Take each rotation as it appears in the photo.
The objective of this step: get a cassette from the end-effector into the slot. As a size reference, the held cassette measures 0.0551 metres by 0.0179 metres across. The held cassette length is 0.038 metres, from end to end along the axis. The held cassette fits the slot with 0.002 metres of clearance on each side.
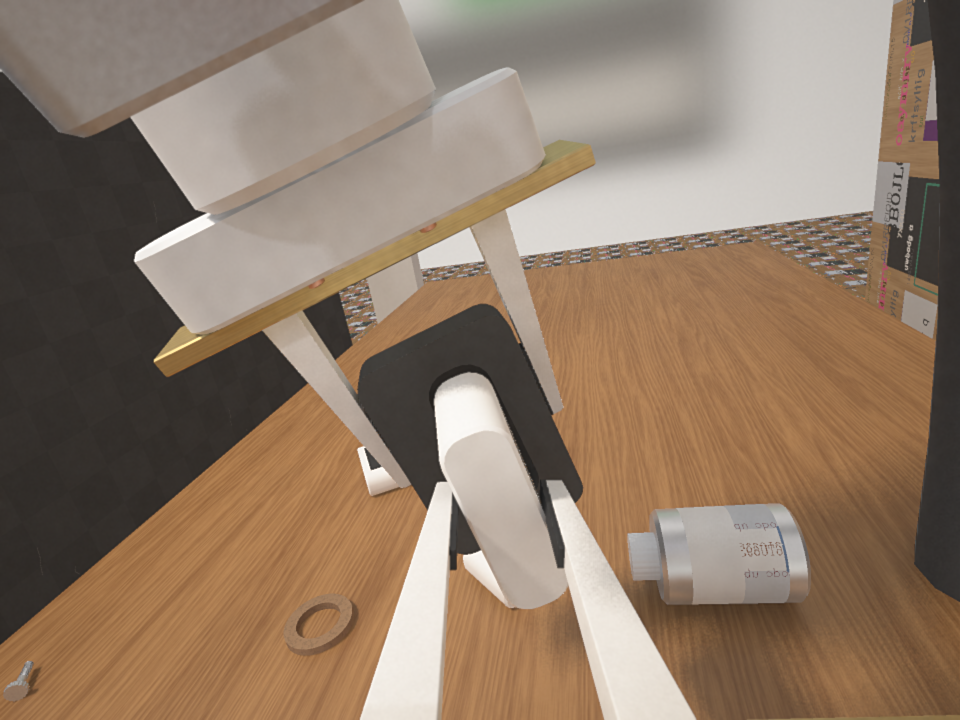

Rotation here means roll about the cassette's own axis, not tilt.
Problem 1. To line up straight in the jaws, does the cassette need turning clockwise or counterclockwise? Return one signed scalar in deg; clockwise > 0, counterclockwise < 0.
22
